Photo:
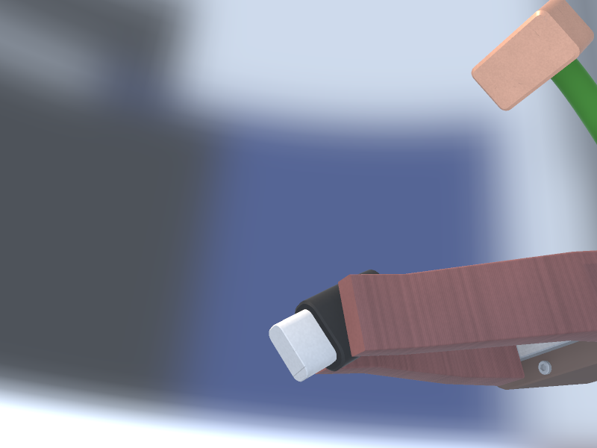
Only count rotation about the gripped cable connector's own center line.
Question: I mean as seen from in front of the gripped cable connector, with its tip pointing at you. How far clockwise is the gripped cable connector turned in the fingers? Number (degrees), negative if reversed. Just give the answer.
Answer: -7.1
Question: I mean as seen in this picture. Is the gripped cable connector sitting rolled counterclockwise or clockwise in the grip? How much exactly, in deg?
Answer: counterclockwise, 7.1°
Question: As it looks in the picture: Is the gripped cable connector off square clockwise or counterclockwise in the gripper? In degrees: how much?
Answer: counterclockwise, 7.1°
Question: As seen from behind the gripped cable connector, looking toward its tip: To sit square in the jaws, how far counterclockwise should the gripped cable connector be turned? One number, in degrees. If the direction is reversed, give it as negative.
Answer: +7.1
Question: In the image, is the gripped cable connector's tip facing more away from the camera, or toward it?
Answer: toward
